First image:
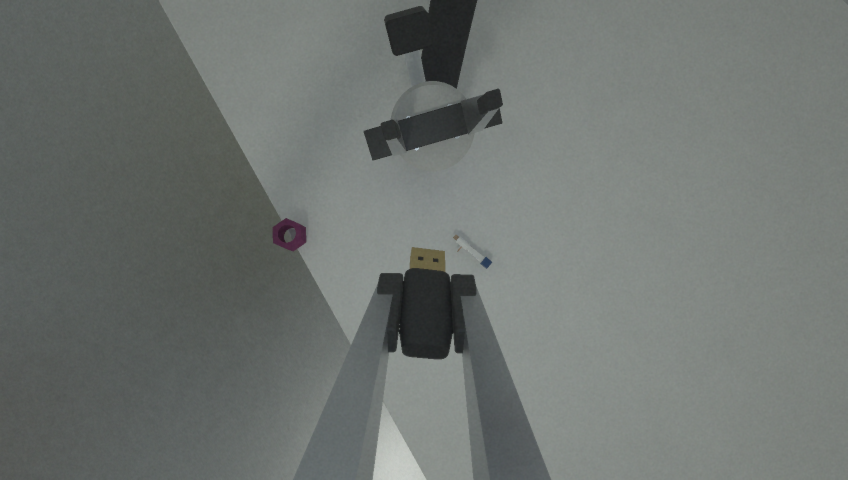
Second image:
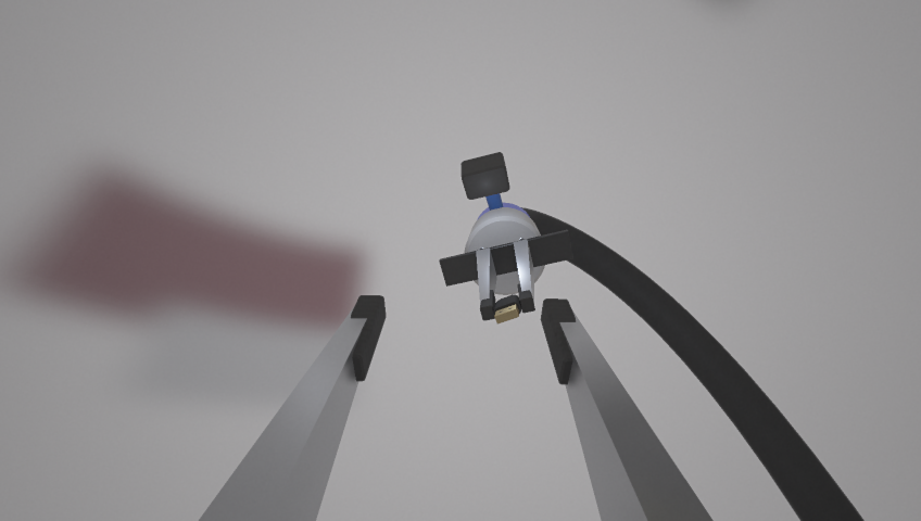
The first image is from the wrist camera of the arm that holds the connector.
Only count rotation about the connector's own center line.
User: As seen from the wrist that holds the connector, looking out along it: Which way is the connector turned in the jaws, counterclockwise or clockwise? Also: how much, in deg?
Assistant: 8° clockwise

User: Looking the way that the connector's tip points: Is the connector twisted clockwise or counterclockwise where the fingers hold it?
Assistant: clockwise

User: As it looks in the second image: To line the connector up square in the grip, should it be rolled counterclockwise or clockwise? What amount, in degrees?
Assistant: 8° clockwise

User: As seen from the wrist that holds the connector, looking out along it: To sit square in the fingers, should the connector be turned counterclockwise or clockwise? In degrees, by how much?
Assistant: 8° counterclockwise
